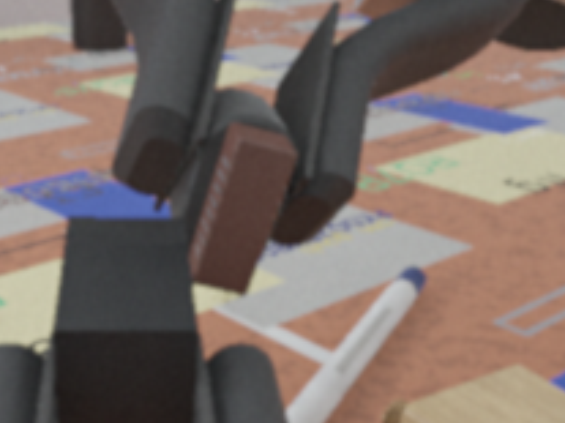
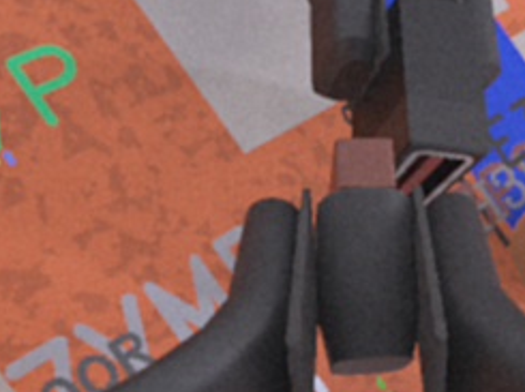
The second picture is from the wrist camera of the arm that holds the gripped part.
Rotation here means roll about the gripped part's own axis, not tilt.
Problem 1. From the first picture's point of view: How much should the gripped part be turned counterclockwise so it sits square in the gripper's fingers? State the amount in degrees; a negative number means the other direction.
-6

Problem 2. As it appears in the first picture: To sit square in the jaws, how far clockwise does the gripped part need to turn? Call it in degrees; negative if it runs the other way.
6
